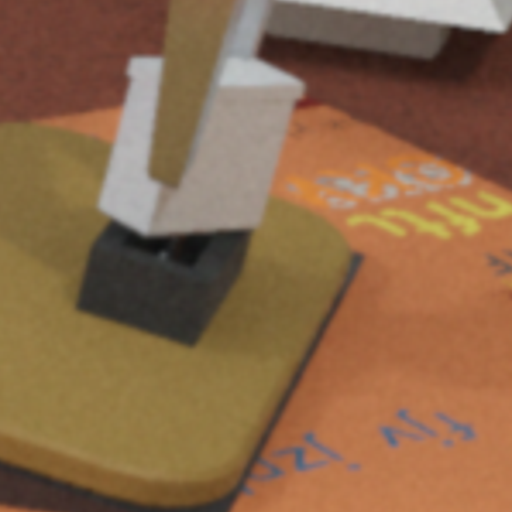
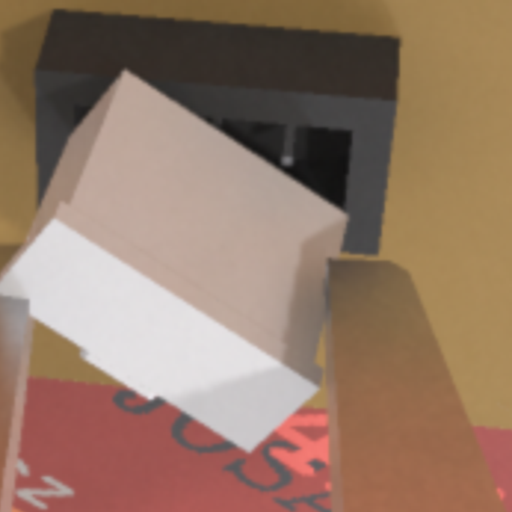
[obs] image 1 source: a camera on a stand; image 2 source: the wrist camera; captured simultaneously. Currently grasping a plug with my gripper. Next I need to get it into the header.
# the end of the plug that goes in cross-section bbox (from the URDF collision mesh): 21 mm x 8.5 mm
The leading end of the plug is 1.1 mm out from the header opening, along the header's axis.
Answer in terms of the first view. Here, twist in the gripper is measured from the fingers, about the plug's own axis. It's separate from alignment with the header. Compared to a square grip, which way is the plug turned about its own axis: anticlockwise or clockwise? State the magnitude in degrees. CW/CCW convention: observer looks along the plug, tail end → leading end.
Clockwise, 31°
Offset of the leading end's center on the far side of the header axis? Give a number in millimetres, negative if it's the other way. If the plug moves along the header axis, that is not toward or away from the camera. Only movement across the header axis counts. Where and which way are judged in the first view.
0.0
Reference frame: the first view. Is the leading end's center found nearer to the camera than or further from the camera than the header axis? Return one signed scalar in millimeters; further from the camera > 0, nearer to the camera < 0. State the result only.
0.0
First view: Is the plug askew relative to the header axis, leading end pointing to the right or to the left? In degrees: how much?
0°
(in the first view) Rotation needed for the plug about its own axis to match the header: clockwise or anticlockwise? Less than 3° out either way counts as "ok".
Anticlockwise
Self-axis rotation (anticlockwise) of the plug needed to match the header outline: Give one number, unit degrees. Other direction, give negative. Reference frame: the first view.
31
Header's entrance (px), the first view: (177,227)
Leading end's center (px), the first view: (179,219)
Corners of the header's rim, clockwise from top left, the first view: (162,189), (231,211), (193,268), (121,244)
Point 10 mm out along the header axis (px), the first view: (196,155)
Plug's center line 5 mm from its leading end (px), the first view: (189,182)
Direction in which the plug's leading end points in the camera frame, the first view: [-0.27, 0.89, 0.37]
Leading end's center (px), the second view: (208,173)
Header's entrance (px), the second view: (209,164)
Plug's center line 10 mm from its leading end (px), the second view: (182,254)
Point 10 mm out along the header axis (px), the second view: (195,244)
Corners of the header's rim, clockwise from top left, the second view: (73,105), (353,130), (343,223), (73,197)
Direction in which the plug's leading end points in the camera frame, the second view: [0.27, -0.60, 0.75]
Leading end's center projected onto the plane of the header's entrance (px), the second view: (209,165)
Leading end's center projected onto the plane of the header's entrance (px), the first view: (177,227)
